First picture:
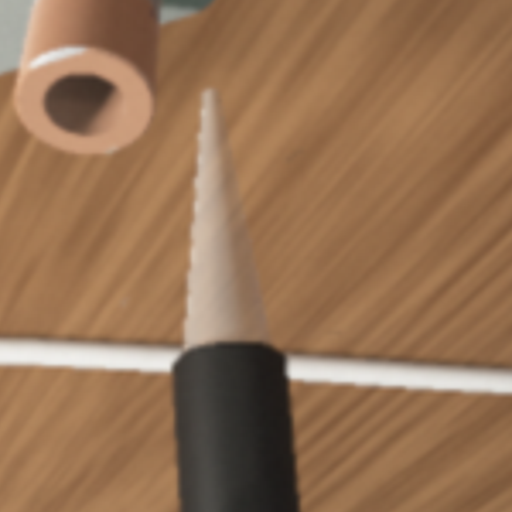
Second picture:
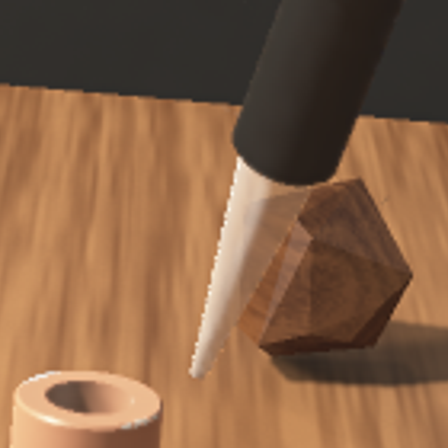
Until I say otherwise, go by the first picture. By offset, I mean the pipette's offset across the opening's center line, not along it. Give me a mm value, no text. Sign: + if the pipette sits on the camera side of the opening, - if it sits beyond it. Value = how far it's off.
3.8
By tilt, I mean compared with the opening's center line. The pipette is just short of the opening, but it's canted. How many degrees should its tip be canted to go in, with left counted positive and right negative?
-5°
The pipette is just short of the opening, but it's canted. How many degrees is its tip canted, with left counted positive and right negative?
+5°
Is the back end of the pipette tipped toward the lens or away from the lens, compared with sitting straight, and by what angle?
Away from the lens, 20°
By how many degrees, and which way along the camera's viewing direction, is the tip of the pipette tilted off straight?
20° toward the camera
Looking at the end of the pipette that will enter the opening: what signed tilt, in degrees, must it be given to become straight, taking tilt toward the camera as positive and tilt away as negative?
-20°
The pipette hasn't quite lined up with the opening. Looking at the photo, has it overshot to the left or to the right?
It has overshot to the right.
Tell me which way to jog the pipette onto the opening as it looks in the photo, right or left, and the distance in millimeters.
Left, 15.5 millimeters
